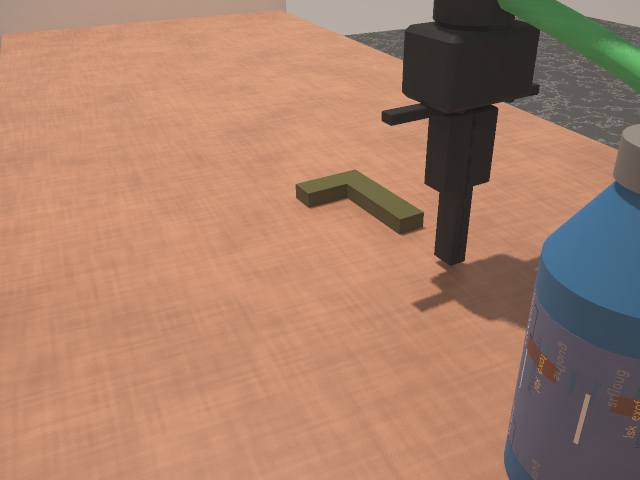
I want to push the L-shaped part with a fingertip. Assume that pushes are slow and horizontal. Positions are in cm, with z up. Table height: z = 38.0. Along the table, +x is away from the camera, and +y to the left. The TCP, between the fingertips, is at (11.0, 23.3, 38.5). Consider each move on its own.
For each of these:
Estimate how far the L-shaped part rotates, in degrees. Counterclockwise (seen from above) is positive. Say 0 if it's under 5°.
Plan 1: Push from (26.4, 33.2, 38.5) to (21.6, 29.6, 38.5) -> 0
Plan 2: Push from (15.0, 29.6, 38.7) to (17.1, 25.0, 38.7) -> 24
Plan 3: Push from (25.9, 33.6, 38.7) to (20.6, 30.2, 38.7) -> 6
